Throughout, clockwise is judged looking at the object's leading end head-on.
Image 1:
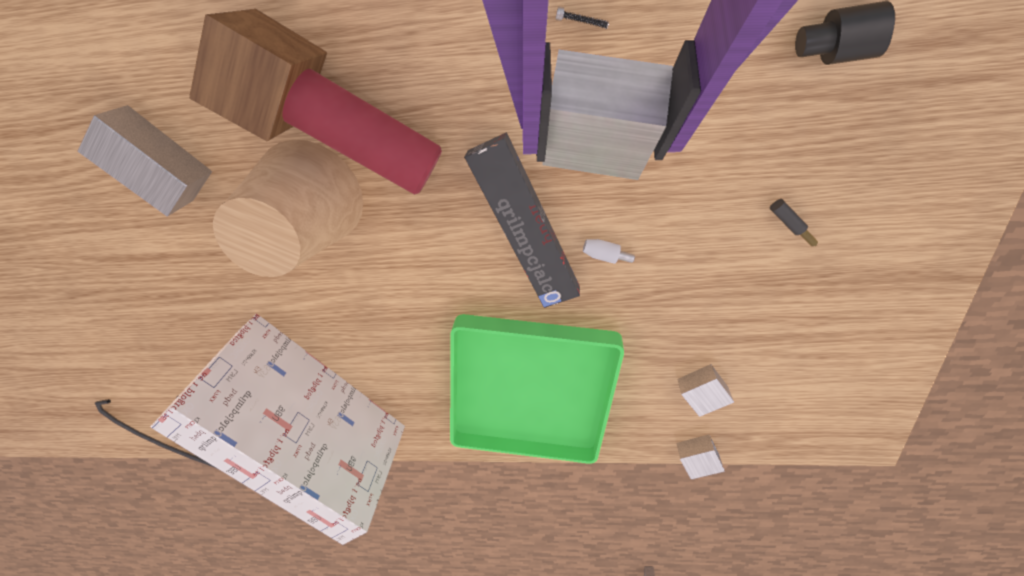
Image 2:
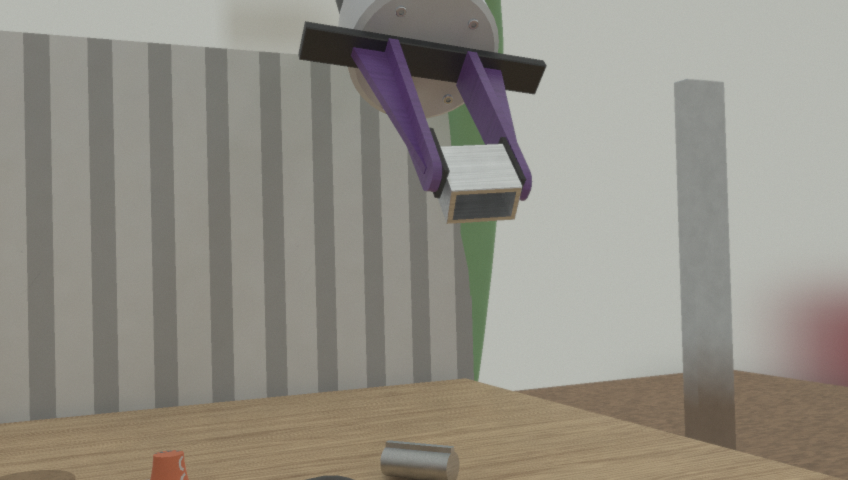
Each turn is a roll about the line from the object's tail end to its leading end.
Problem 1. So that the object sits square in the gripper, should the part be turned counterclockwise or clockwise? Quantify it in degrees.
11° clockwise

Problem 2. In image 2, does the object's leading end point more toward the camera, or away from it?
toward
